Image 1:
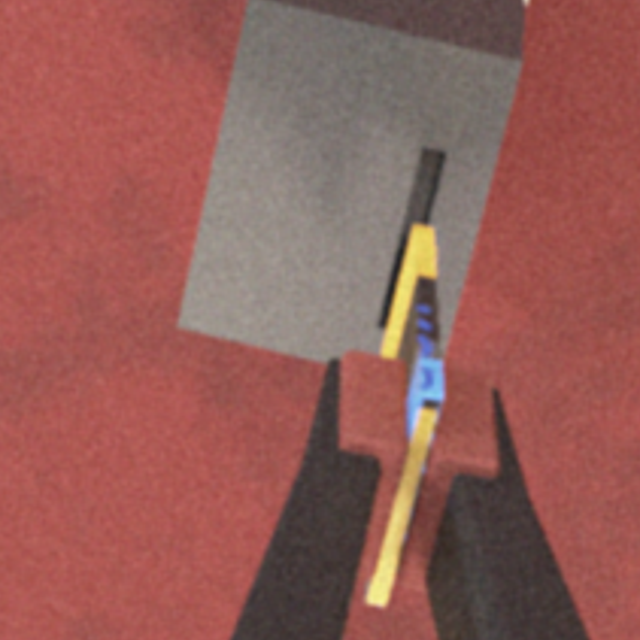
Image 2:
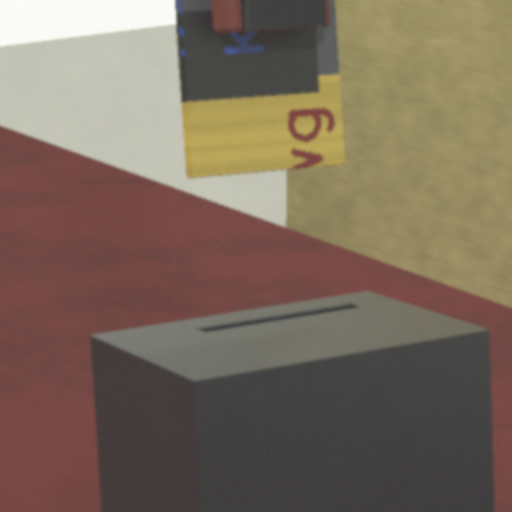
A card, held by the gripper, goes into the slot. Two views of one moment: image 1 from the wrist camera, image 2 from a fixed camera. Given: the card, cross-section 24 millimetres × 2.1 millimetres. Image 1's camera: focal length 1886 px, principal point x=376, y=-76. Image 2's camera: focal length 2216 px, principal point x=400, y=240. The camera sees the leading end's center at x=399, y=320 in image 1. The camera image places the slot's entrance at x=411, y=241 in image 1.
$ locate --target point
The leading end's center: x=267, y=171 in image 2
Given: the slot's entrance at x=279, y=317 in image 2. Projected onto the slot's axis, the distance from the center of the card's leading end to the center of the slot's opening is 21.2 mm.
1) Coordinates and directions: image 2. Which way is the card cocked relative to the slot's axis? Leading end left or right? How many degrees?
1° right
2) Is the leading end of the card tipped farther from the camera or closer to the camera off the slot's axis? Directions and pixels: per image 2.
Closer
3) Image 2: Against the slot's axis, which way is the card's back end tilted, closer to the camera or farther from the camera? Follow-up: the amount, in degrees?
6° farther
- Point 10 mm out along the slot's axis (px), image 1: x=405, y=280
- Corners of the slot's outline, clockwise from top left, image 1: x=423, y=147, x=446, y=153, x=400, y=333, x=377, y=327
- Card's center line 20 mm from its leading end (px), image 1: x=401, y=427
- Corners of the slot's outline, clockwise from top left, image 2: x=196, y=328, x=350, y=303, x=359, y=307, x=205, y=332
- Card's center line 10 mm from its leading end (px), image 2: x=262, y=99
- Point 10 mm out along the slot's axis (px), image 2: x=276, y=248
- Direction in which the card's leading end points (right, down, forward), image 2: [0.06, 0.99, 0.09]
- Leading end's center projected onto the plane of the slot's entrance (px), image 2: x=273, y=318
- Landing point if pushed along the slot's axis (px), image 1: x=412, y=234
